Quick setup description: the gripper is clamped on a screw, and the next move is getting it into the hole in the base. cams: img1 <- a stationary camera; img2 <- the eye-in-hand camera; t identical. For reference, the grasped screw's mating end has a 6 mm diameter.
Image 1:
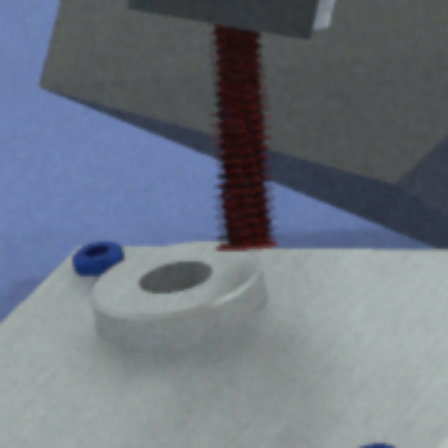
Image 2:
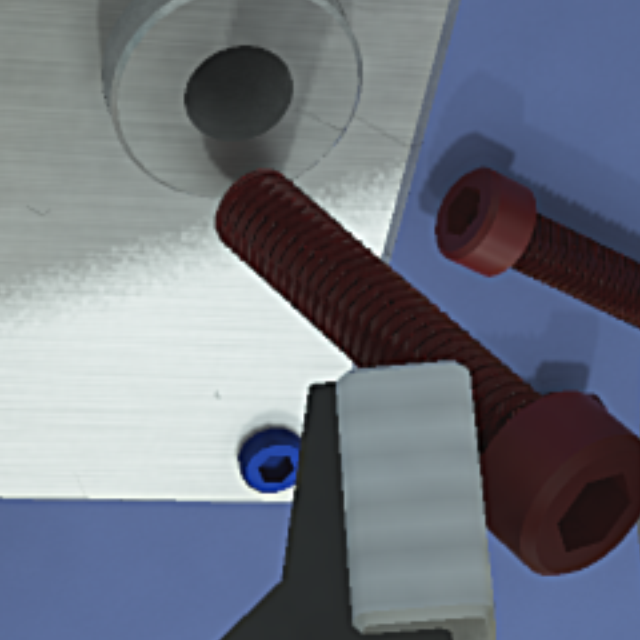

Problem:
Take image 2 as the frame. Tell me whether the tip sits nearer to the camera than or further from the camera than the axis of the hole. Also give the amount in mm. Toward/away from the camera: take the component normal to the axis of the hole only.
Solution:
Further, 6.9 mm

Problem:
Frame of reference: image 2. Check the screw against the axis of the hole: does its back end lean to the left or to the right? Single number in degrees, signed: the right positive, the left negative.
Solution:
20

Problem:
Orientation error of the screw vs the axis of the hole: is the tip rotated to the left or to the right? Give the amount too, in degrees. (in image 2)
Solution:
Left, 20°

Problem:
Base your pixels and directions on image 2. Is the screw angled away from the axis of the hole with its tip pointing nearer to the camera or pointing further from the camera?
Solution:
Nearer

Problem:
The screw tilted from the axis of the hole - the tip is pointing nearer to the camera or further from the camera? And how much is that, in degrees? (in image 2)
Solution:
Nearer, 8°

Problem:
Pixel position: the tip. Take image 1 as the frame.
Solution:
[246, 249]

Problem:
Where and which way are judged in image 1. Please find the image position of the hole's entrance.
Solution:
[175, 277]

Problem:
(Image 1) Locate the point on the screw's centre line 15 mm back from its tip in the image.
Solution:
[239, 90]

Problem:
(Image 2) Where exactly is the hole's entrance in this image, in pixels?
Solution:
[238, 94]

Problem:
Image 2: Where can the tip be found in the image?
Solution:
[251, 207]

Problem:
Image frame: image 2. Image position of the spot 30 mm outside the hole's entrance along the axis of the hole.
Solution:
[354, 387]

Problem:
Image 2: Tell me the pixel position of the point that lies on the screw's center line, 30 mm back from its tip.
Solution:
[551, 473]

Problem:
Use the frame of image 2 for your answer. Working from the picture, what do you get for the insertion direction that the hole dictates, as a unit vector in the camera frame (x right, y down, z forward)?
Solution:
[-0.20, -0.55, 0.81]

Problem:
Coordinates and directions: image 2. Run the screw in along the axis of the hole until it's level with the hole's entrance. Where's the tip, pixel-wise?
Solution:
[244, 188]

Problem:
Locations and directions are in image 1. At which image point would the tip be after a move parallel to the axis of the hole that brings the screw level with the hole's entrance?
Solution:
[250, 270]
